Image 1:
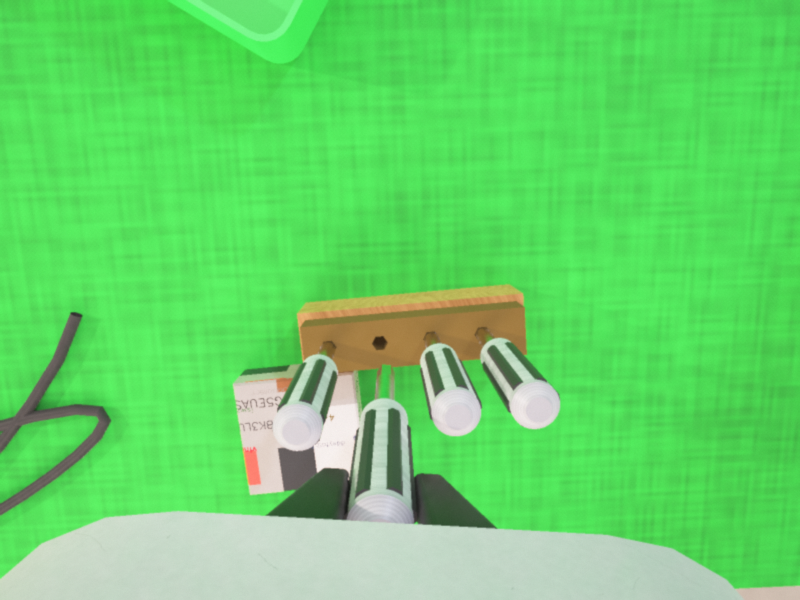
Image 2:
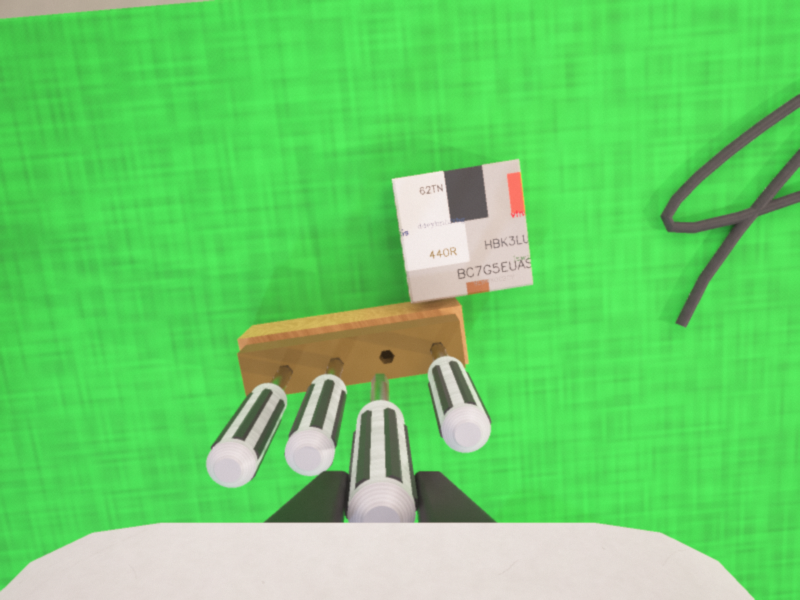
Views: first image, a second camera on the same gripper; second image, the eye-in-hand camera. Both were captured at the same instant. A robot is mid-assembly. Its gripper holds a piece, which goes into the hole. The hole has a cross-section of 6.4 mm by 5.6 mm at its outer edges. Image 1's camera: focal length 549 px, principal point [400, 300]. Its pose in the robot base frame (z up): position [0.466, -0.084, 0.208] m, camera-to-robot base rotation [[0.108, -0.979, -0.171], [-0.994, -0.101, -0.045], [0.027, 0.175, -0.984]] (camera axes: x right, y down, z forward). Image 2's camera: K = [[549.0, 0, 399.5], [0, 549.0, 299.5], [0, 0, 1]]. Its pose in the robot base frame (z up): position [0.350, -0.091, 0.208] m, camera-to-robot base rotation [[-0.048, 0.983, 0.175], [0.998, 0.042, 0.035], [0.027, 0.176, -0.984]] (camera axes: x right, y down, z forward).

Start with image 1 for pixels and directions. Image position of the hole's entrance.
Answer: [379, 343]
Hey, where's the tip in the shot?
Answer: [386, 371]
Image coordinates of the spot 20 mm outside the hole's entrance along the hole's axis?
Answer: [379, 357]
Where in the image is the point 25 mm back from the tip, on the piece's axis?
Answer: [384, 400]
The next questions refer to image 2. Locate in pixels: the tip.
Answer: [379, 380]
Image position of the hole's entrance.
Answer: [386, 356]
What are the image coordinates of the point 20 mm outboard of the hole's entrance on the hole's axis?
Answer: [387, 372]
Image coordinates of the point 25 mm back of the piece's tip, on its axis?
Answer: [380, 405]
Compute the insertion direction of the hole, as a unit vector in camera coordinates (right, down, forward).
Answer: [-0.03, -0.18, 0.98]
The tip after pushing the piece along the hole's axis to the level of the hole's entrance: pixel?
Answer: [380, 354]
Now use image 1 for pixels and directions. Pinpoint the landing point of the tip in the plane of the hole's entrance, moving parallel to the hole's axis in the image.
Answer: [385, 346]
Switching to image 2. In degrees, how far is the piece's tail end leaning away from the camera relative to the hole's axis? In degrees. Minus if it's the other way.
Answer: -1.9
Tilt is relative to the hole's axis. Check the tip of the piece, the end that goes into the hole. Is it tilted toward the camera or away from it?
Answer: Away from it
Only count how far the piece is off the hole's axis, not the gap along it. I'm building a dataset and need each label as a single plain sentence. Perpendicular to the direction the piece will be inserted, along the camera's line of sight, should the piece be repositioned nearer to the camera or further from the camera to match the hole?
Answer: It should be repositioned further from the camera.
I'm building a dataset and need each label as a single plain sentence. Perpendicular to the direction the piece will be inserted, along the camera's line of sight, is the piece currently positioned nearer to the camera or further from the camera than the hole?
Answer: It is positioned nearer to the camera.
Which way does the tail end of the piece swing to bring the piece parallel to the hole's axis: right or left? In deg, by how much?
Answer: 0.7° left
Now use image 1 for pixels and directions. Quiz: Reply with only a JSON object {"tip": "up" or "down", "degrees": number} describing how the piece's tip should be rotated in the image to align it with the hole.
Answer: {"tip": "down", "degrees": 1.8}
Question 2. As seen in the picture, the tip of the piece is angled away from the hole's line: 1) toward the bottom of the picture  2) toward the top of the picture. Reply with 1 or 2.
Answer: 2
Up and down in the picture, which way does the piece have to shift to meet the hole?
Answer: Up
